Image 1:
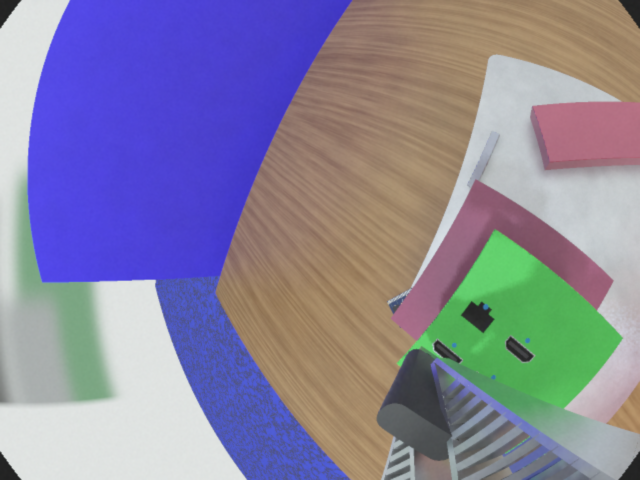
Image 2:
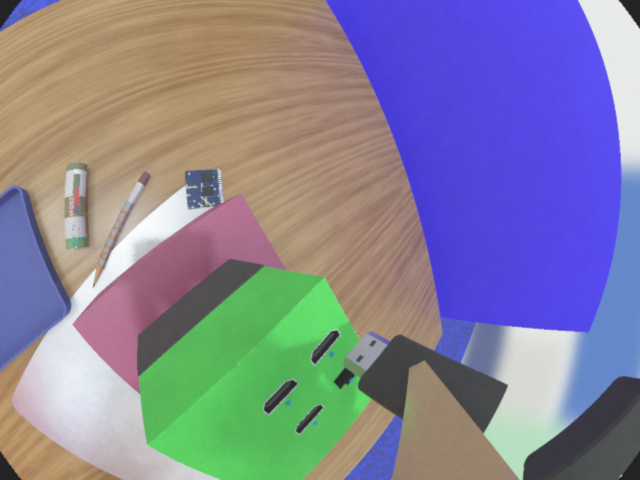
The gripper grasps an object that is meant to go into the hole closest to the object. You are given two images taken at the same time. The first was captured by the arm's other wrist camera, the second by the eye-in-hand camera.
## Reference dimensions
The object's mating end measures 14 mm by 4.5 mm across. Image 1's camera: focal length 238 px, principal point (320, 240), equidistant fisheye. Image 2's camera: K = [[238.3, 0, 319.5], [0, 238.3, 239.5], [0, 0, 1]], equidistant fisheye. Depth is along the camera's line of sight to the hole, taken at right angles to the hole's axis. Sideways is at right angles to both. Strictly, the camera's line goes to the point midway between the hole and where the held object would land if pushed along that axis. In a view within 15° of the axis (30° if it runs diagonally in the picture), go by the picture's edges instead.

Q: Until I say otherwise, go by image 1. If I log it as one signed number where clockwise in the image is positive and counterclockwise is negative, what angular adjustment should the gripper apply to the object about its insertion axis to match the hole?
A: 3°
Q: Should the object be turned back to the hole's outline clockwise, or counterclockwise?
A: clockwise
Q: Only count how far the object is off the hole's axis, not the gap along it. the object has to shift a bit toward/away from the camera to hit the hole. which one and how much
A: away, 0.8 mm
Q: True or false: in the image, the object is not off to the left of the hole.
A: False
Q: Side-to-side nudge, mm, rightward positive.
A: 3.7 mm
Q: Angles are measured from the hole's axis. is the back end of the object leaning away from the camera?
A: no
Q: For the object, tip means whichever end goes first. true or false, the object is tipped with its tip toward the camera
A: false
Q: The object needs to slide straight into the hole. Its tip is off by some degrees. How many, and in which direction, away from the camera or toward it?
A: 9 degrees, away from the camera.
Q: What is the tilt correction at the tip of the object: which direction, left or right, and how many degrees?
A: Right, 9°
